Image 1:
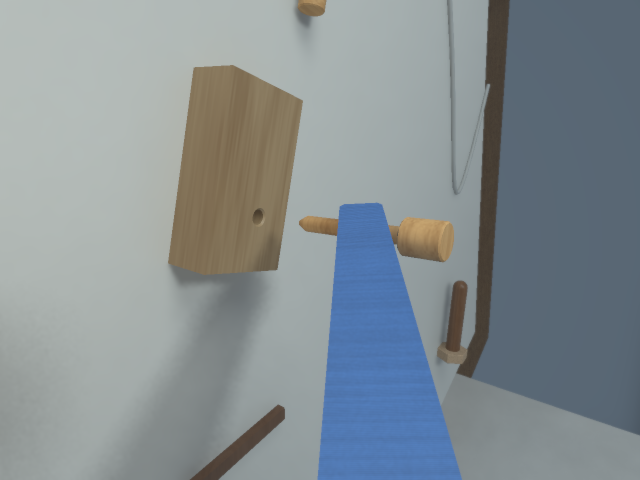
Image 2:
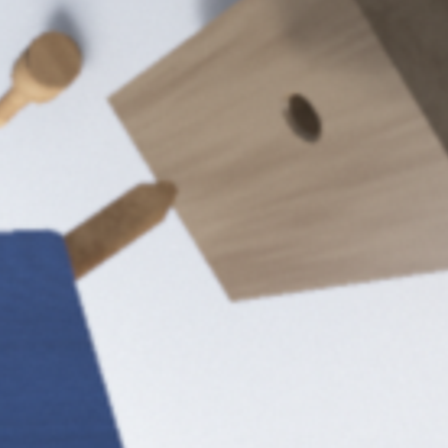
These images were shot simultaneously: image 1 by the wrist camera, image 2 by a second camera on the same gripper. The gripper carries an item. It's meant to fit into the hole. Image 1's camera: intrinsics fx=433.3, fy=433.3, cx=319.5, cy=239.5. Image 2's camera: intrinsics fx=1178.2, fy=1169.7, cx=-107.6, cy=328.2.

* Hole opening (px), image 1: (259, 217)
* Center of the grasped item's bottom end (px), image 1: (300, 222)
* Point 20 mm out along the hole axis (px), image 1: (302, 225)
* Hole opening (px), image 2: (301, 117)
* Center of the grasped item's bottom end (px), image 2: (173, 186)
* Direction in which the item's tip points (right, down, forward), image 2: [0.82, -0.57, 0.10]
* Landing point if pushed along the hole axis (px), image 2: (292, 111)
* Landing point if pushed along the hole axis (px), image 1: (261, 215)
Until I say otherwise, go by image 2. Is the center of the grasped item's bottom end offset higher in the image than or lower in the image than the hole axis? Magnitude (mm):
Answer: Higher, 1.2 mm
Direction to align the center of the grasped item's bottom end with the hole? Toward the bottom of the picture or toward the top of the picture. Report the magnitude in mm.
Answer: Down, 1.2 mm
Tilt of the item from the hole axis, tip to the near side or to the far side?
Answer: Near side
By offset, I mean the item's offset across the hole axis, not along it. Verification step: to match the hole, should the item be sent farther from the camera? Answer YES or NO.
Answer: NO
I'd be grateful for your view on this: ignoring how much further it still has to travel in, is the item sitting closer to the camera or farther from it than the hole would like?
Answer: farther
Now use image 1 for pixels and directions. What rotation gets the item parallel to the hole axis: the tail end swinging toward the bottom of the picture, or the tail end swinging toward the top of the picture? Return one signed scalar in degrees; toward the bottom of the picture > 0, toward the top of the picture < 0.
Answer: 3
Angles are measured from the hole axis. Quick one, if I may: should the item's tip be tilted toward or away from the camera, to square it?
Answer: Toward
